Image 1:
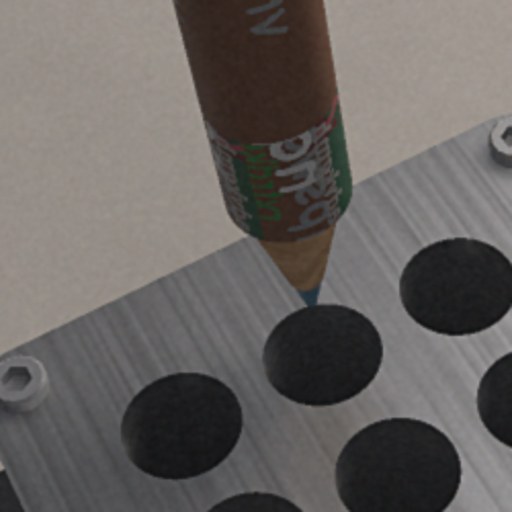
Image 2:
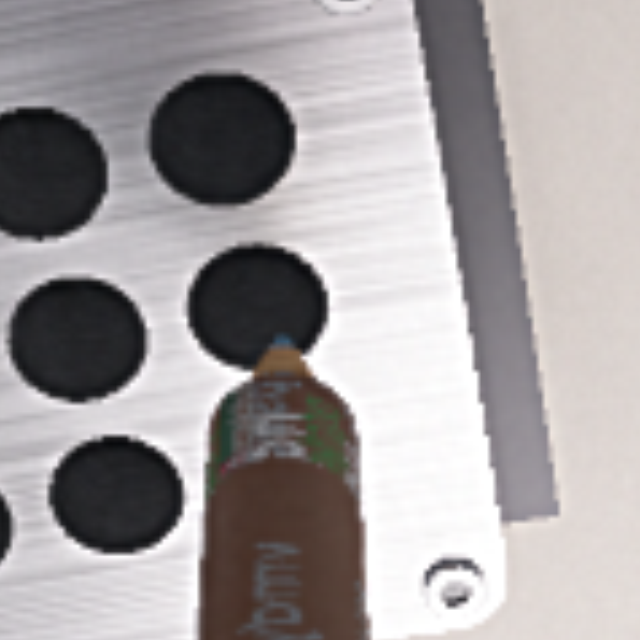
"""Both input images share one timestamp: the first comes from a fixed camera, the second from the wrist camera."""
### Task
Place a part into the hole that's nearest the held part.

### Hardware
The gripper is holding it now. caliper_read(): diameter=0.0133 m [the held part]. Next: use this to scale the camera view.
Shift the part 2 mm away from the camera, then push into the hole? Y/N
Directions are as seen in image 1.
No. That move goes the wrong way. Shift the part 2 mm toward the camera. Then slide it straight in.
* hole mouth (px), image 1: (322, 354)
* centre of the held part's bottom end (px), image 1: (311, 301)
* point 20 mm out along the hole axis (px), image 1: (301, 252)
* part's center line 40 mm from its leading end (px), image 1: (261, 62)
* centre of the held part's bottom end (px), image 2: (283, 341)
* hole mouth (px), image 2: (257, 308)
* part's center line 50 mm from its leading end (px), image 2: (283, 615)
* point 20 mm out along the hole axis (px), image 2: (255, 399)
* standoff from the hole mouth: 7 mm
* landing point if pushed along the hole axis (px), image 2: (283, 310)
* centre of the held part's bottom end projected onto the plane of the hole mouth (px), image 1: (318, 336)
